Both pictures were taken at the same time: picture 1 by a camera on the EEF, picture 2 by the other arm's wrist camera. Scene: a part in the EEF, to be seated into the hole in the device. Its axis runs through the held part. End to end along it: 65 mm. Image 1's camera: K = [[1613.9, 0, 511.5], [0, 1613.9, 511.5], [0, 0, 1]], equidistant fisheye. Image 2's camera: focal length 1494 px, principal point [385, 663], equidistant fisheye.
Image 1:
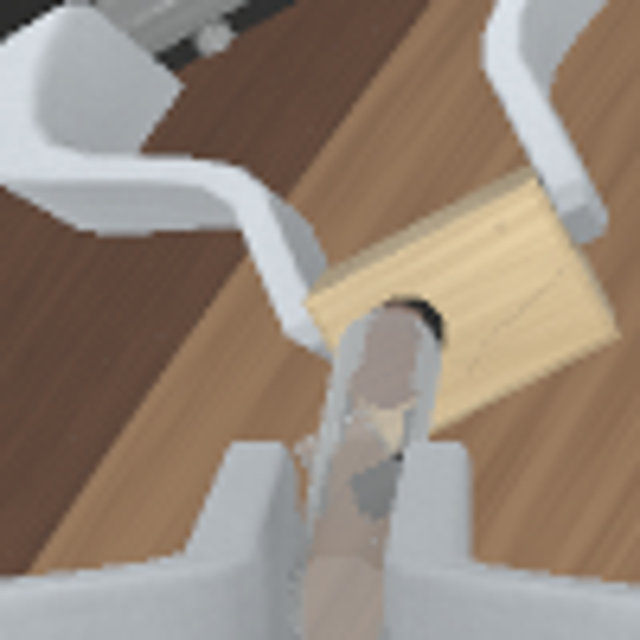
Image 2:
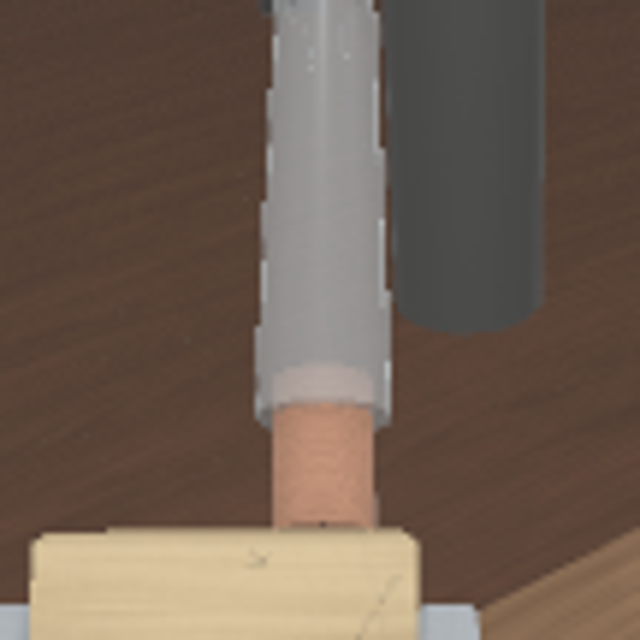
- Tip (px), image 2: [323, 533]

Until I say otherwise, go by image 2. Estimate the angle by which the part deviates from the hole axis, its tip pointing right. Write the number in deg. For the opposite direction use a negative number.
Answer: 0.4

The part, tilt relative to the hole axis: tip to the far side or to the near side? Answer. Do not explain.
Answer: Near side
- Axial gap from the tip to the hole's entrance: 0.8 mm
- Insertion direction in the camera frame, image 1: [0.00, -0.33, 0.94]
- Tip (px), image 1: [392, 338]
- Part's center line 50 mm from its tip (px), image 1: [357, 521]
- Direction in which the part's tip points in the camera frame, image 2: [0.01, 0.99, -0.11]

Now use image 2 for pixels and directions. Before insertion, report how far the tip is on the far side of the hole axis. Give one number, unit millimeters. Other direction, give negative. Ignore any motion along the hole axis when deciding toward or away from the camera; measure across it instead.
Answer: -0.5
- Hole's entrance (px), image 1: [406, 334]
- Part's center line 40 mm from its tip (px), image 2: [324, 48]
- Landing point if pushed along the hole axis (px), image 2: [323, 544]
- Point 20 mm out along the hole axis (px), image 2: [308, 284]
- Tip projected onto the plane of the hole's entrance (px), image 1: [393, 336]
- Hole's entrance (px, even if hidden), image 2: [305, 545]
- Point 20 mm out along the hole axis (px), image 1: [391, 385]
